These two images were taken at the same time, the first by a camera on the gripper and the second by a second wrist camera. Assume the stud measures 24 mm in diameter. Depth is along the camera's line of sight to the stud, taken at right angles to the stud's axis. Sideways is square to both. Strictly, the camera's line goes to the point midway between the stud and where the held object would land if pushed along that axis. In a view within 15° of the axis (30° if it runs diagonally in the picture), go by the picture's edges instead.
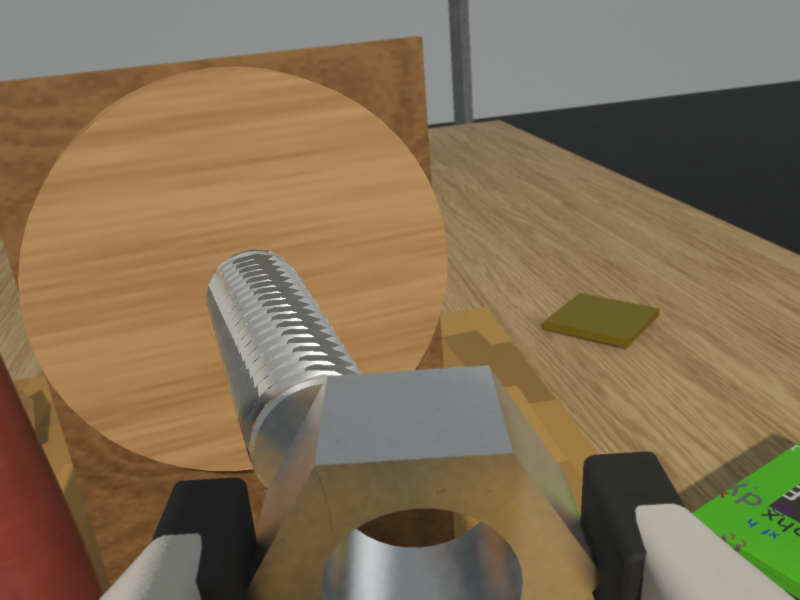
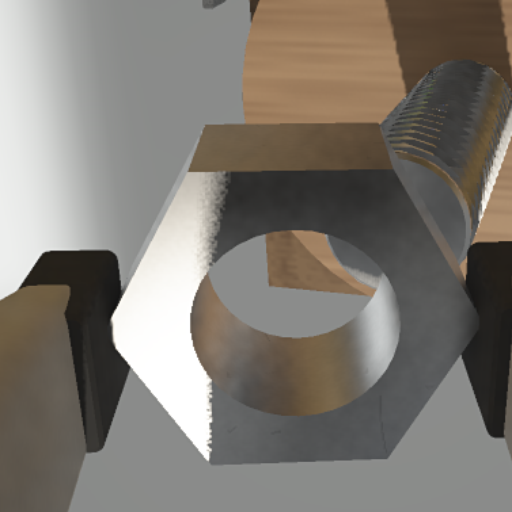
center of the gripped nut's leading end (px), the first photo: (415, 483)
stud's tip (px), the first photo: (321, 443)
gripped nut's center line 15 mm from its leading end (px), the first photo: (420, 556)
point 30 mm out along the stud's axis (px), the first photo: (377, 567)
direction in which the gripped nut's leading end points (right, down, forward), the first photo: [-0.02, -0.40, 0.92]
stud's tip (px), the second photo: (394, 227)
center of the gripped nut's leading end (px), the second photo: (296, 259)
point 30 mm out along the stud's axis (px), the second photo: (341, 316)
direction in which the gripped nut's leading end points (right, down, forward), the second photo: [-0.07, -0.42, 0.90]
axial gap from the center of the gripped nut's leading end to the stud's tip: 15.6 mm
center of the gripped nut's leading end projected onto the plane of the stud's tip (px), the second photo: (327, 219)
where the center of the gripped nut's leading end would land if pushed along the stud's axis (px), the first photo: (382, 429)

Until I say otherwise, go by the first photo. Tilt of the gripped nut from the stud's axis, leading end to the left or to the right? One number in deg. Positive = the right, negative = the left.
17

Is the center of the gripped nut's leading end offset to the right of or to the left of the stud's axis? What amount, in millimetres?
9.9 mm right

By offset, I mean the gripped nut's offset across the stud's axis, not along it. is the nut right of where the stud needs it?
yes

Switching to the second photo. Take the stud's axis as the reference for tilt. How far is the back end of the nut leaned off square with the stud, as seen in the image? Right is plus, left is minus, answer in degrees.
18°
